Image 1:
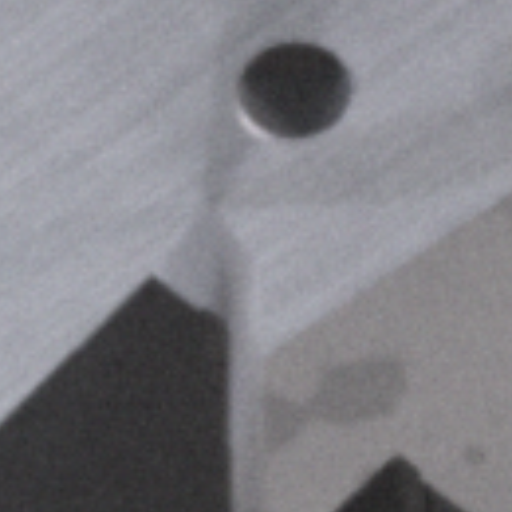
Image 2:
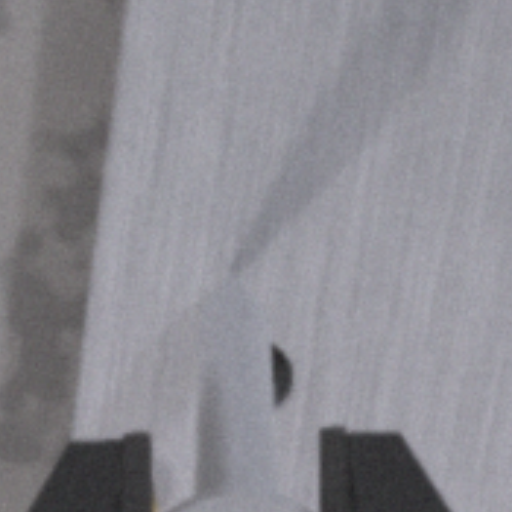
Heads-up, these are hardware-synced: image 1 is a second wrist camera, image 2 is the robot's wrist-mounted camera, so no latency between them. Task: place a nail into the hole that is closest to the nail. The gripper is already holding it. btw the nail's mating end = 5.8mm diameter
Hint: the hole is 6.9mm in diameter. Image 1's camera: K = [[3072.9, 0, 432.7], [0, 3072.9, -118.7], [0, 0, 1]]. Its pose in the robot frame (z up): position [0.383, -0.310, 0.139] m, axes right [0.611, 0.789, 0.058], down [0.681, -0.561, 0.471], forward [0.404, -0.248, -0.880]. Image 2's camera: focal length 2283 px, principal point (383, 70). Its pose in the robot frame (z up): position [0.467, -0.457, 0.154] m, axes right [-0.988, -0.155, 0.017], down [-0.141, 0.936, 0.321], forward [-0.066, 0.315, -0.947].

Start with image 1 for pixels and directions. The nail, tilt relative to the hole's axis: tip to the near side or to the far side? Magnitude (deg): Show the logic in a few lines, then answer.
If it were straight, the nail would be seen about 34° from end-on
It's seen about 29° from end-on
Its tail end leans 34 - 29 = 5° to the near side, so its tip points to the far side
Answer: far side, 5°
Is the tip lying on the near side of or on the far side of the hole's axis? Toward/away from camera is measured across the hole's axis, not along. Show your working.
Image 1: tip at (208, 207), hole at (295, 94)
Image 2: tip at (232, 274), hole at (252, 378)
Let g be the gap along the axis, d the offset away from image 1's camera, and s the offset to the right in image 1
s ≈ -5.3 mm
In image 1 it looks 6.8 mm out along the axis: 0.53 g + 0.85 d + 0.02 s = 6.8
In image 2 it looks -8.3 mm out along the axis: 0.45 g - 0.6 d + 0.66 s = -8.3
Solving: g = 0.1 mm, d = 8.1 mm
Answer: far side
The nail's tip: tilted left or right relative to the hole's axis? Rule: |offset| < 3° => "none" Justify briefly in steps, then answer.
Tip at (208, 207)
10 mm back along its center line: (209, 290)
If it were straight, that would be at (207, 303)
The difference has a component of 1.8 px right
At about 17.05 px/mm, that's 1.8 / 17.05 = 0.1 mm
Its tail end leans asin(0.1 / 10) = 1° that way, so its tip points left
Answer: none
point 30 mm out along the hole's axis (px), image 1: (305, 400)
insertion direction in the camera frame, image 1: [-0.06, -0.47, 0.88]
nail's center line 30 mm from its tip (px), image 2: (235, 475)
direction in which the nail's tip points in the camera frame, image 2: [-0.07, -0.39, 0.92]
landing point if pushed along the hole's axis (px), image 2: (232, 273)
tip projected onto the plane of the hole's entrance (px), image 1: (208, 205)
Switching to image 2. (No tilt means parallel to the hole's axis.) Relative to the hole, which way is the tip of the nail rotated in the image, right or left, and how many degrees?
Left, 3 degrees
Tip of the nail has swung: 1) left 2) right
1
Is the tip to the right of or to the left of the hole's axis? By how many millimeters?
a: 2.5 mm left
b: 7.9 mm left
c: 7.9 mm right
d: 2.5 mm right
a
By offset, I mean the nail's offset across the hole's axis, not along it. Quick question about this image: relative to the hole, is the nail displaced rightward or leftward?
It's displaced leftward.
